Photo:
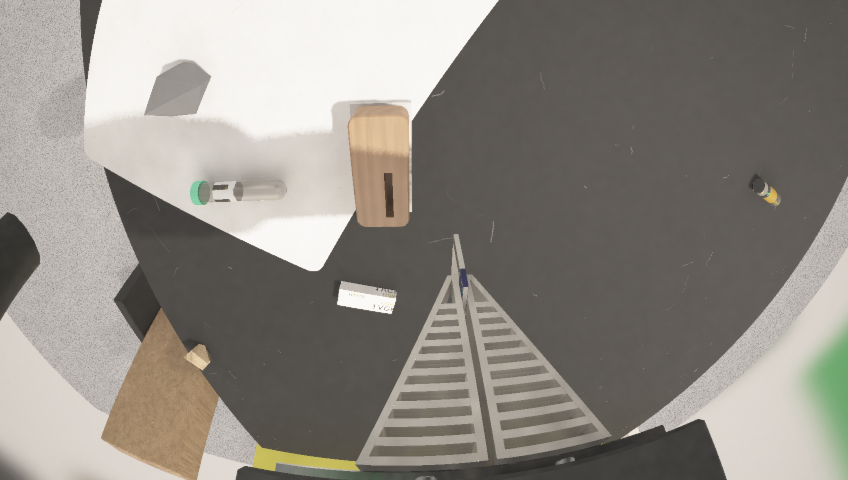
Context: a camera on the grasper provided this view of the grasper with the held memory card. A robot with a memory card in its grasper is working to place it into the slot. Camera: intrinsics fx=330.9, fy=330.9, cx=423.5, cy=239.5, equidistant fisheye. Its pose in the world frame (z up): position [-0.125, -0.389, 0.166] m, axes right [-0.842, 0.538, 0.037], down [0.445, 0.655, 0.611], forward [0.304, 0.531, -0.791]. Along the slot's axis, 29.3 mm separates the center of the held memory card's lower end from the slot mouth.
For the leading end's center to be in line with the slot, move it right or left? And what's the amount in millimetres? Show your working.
Leading end at [454, 254], slot at [389, 196]
Gap along the axis ≈ 29.3 mm
Pushed straight in, it lands at [448, 219]
Its miss has a component of 58.3 px right
Scale that way ≈ 1.94 px/mm
Offset = 58.3 / 1.94 = 30.1 mm
Answer: Left, 30.1 mm
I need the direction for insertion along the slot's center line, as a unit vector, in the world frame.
[0.00, 0.00, -1.00]
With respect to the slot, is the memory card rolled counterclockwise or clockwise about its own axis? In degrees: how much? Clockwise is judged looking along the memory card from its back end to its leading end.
Counterclockwise, 2°
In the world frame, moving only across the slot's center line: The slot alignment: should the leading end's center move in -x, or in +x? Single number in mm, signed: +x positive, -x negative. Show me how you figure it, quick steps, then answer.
Move right ≈ -30.0 mm, along [-0.86, 0.51, 0.00]
Move away from the camera ≈ -15.9 mm, along [0.51, 0.86, 0.00]
x: -30.0 × -0.86 + -15.9 × 0.51 = 17.7 mm
Answer: +17.7
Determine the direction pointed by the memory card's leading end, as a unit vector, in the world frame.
[0.00, 0.00, -1.00]
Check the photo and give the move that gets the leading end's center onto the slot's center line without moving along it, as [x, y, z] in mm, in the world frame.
[17.7, -28.9, 0.0]
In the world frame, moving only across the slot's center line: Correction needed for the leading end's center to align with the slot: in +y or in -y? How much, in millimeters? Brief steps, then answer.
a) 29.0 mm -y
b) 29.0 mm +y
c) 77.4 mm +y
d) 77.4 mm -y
Move right ≈ -30.0 mm, along [-0.86, 0.51, 0.00]
Move away from the camera ≈ -15.9 mm, along [0.51, 0.86, 0.00]
y: -30.0 × 0.51 + -15.9 × 0.86 = -29.0 mm
Answer: a
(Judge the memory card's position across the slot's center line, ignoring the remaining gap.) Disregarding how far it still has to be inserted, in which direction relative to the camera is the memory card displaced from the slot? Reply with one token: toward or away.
away
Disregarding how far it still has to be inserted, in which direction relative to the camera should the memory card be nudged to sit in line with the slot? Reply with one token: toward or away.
toward
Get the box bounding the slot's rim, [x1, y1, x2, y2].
[383, 172, 394, 217]
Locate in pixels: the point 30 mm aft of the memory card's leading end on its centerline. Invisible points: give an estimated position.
[462, 304]
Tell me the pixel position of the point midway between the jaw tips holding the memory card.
[459, 281]
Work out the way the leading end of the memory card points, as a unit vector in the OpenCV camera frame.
[-0.04, -0.61, 0.79]
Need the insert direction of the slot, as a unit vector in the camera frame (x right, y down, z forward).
[-0.04, -0.61, 0.79]
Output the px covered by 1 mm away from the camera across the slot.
1.7
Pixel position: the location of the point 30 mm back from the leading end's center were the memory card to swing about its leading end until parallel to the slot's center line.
[462, 304]
